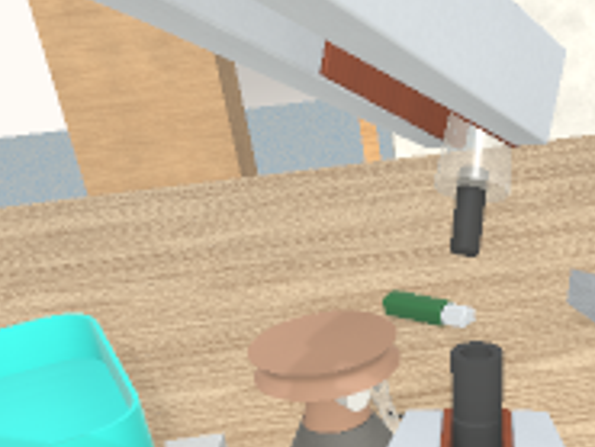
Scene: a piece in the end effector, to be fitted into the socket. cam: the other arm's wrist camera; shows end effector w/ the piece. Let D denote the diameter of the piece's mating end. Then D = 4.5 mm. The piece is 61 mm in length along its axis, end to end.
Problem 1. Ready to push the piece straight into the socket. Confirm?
No. Tilt the piece's tail end 7° to the left and 33° toward the viewer, pivoting on its tip. Move the piece 1.9 mm to the right and 1.1 mm toward the viewer. Then guide it straight in.
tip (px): (464, 252)
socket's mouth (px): (477, 352)
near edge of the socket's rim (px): (477, 358)
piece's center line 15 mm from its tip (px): (475, 154)
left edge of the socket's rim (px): (460, 352)
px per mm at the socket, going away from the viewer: 2.6
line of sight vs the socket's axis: 66°
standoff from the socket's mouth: 15.7 mm
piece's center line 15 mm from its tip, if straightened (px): (463, 150)
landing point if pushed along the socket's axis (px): (464, 349)
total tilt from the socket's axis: 34°
